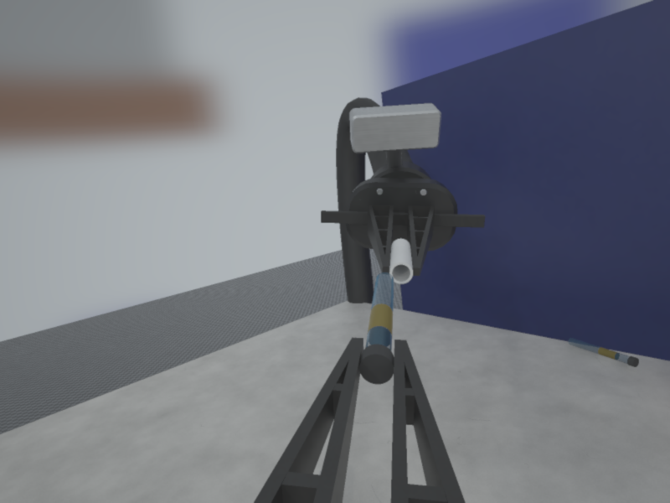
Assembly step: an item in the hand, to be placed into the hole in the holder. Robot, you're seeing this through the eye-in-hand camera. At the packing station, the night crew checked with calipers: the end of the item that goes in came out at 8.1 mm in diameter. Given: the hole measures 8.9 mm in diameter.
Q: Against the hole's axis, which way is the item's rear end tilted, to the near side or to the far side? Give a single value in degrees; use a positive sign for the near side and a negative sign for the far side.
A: 0

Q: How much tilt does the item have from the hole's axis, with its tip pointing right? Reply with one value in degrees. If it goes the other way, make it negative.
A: 0

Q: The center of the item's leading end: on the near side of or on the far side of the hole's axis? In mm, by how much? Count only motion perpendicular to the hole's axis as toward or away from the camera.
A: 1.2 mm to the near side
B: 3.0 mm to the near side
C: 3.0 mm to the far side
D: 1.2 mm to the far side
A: B

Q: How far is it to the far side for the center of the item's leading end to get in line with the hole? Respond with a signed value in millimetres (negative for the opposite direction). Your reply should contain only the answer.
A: 3.0
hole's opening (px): (401, 273)
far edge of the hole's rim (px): (400, 281)
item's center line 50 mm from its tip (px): (379, 333)
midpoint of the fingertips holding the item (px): (378, 344)
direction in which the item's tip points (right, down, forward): [0.15, -0.29, 0.95]
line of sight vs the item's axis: 21 degrees
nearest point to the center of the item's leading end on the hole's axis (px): (401, 287)
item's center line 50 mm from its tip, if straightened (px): (379, 333)
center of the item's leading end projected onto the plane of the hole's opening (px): (386, 266)
